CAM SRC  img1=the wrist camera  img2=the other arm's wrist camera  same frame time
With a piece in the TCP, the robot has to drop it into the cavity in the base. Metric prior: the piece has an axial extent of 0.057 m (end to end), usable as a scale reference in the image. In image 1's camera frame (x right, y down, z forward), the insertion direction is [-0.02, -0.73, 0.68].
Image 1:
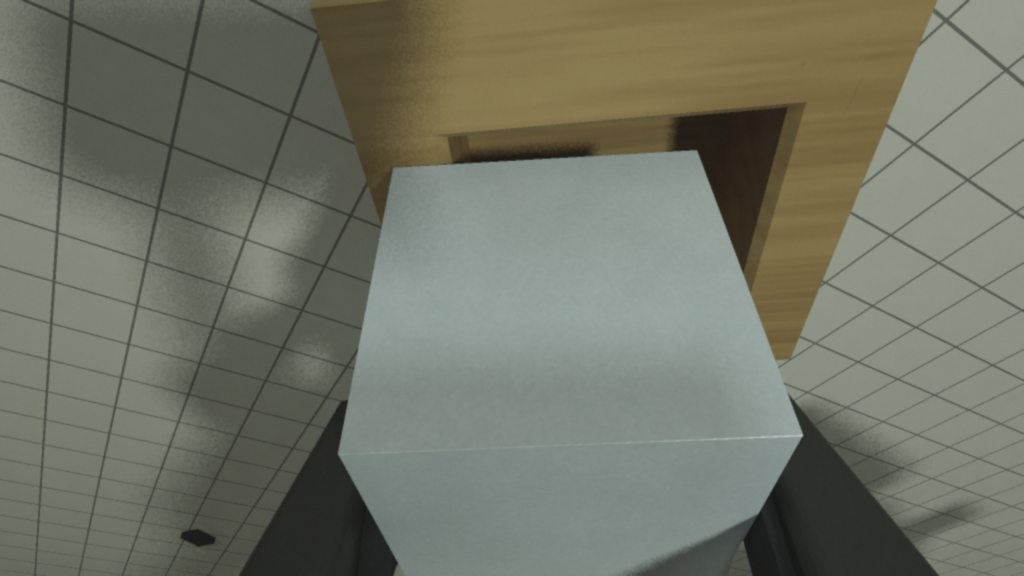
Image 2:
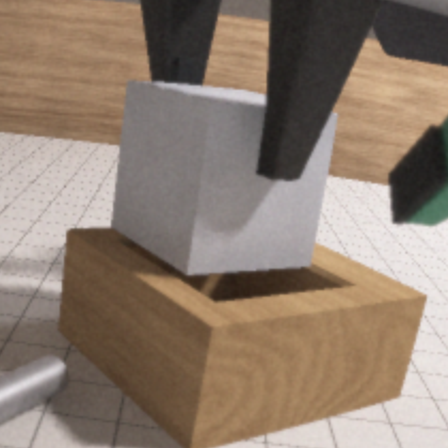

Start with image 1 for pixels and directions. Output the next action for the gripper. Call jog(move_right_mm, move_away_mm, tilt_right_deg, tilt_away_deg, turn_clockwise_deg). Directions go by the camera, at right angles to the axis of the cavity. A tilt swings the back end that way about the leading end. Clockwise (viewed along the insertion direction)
jog(14.1, -0.4, 0, 0, -2)
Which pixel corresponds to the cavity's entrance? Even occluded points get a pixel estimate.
(611, 251)
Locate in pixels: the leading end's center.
(546, 265)
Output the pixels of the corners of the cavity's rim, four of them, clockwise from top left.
(446, 143), (791, 113), (732, 329), (486, 346)
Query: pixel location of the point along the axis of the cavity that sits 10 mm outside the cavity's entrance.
(617, 285)
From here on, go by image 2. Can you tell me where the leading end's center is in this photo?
(208, 246)
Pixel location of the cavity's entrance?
(233, 261)
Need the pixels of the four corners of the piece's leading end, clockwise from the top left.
(110, 226), (225, 223), (310, 266), (186, 275)
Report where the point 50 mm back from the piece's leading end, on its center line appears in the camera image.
(228, 114)
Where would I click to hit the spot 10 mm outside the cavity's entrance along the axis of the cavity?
(238, 235)
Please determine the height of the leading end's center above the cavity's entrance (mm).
1 mm
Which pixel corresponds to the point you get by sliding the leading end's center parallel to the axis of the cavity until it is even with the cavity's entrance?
(208, 249)
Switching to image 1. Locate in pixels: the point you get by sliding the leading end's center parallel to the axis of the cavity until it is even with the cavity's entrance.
(546, 260)
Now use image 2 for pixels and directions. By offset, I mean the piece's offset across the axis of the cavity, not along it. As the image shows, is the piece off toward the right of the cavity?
No
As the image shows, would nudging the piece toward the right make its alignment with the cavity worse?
No
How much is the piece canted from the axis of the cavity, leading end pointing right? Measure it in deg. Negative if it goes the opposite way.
0
